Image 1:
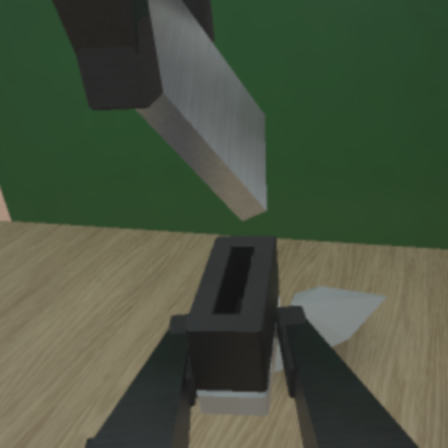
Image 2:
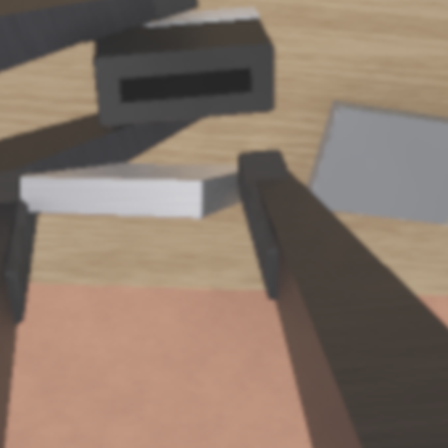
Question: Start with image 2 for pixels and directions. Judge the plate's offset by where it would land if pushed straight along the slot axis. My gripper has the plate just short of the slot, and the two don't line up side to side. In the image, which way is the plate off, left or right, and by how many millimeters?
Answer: Left, 3 mm

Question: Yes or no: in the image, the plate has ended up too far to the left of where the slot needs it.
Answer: Yes

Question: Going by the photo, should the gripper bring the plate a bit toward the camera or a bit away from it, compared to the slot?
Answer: A bit toward the camera, 7 mm.

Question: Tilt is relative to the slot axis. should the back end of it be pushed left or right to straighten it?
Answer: right

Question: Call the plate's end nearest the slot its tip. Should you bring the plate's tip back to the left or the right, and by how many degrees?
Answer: The left, 17°

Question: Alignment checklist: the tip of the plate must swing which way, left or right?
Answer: left

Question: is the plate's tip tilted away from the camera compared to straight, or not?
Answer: yes

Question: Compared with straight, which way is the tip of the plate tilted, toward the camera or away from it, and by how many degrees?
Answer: Away from the camera, 30°

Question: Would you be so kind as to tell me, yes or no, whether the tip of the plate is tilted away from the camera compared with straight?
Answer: Yes

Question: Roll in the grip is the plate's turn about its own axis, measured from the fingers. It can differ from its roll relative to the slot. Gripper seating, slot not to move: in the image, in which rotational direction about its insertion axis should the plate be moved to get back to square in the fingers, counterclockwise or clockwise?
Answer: Counterclockwise

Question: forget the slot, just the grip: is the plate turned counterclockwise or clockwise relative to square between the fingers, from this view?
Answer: clockwise

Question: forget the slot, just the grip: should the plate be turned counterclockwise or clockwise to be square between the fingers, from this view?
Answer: counterclockwise
